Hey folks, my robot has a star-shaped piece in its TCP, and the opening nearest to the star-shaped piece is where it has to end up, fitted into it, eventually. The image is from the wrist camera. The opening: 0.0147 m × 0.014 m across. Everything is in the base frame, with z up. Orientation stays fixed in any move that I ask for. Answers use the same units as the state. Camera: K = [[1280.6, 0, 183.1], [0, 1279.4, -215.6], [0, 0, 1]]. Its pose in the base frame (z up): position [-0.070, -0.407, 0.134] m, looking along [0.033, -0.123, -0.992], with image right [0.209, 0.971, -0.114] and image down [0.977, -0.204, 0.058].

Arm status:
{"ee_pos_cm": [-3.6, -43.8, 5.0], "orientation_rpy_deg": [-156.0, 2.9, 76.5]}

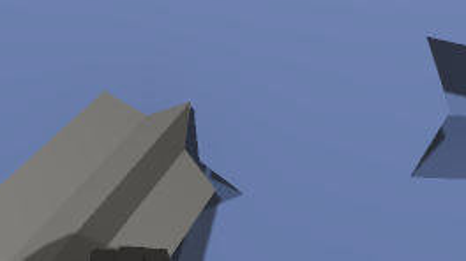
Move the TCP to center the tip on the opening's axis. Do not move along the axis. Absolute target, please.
[-3.3, -43.8, 5.0]

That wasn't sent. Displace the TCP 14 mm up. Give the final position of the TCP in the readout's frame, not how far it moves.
[-3.6, -43.8, 6.4]
